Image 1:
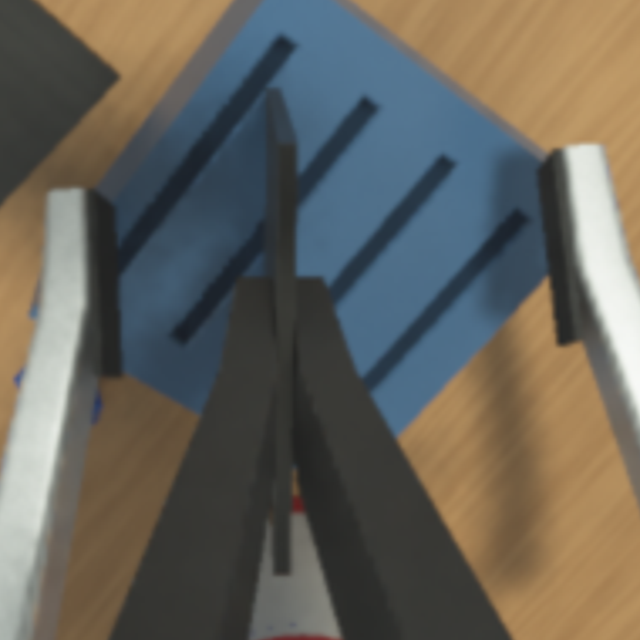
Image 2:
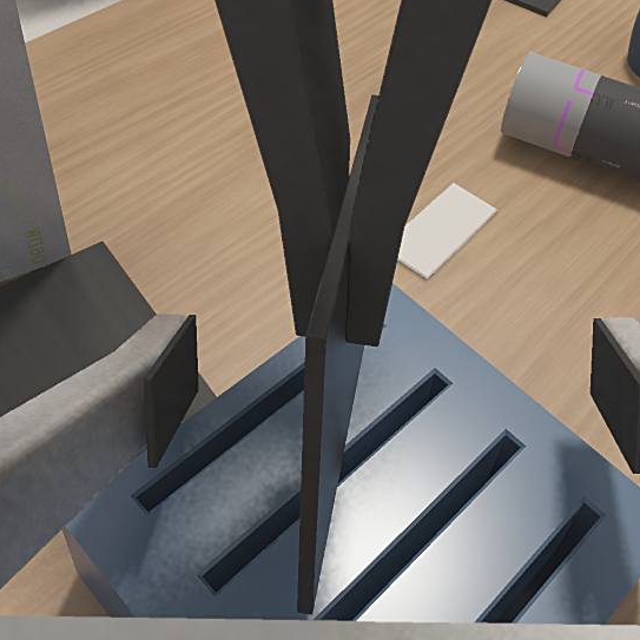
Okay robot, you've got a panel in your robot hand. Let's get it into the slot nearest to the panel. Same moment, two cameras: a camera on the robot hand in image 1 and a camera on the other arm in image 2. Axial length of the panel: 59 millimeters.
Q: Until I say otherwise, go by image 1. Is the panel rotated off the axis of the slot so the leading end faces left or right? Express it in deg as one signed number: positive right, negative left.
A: 1
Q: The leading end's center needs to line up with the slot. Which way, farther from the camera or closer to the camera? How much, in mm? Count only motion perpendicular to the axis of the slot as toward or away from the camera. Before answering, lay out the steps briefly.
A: Image 1: leading end at [271, 247], slot at [271, 227]
Image 2: leading end at [335, 459], slot at [336, 469]
Let g be the gap along the axis, d the offset away from image 1's camera, and s the offset to the right in image 1
s ≈ -0.7 mm
In image 1 it looks 3.6 mm out along the axis: 0.42 g + 0.91 d = 3.6
In image 2 it looks 1.7 mm out along the axis: 0.46 g - 0.88 d + 0.14 s = 1.7
Solving: g = 6.1 mm, d = 1.1 mm
Final answer: 1.1 mm closer
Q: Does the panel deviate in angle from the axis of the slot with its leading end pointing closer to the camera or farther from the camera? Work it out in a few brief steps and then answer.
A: Leading end at [271, 247]
50 mm back along its center line: [282, 346]
If it were straight, that would be at [301, 403]
The difference has a component of 55.9 px closer to the camera
At about 6.23 px/mm, that's 55.9 / 6.23 = 9.0 mm
Its rear end leans asin(9.0 / 50) = 10° that way, so its leading end points farther from the camera
Final answer: Farther
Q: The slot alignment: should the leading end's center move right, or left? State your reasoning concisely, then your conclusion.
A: Leading end at [271, 247], slot at [271, 227]
Gap along the axis ≈ 6.1 mm
Pushed straight in, it lands at [268, 233]
Its miss has a component of 3.5 px left
Scale that way ≈ 5.35 px/mm
Offset = 3.5 / 5.35 = 0.7 mm
Final answer: Right
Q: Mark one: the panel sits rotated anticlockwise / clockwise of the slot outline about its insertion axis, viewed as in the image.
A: anticlockwise
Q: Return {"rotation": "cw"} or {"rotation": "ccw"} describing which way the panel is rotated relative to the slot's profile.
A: {"rotation": "ccw"}
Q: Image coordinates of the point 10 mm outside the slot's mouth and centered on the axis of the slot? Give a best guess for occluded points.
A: [275, 250]
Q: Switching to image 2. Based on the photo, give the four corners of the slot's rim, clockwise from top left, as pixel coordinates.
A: [201, 574], [435, 371], [448, 383], [215, 591]
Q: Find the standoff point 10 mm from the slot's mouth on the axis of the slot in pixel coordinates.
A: [340, 443]
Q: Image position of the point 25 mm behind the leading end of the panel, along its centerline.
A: [342, 361]
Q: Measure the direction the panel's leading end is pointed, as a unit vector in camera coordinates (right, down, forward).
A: [-0.07, 0.82, 0.57]
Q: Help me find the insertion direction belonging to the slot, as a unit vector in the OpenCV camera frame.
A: [-0.10, 0.70, 0.71]
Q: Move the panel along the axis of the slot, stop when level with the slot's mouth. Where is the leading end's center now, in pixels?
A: [333, 475]
